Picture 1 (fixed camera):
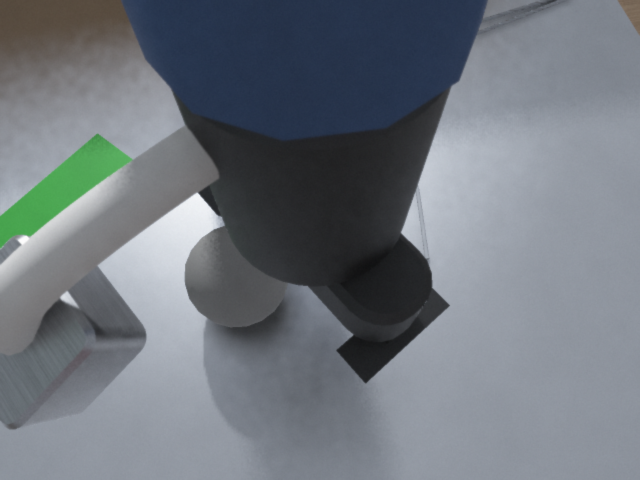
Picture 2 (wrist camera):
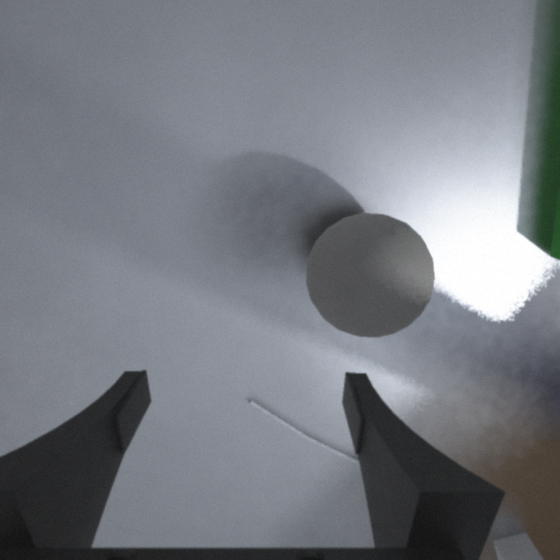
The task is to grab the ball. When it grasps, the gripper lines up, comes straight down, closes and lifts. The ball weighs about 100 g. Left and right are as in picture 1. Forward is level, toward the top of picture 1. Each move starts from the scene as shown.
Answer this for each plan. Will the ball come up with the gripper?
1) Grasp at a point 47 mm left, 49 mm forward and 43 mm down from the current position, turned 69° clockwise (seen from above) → No.
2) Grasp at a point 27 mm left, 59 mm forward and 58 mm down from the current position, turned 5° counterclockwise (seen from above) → No.
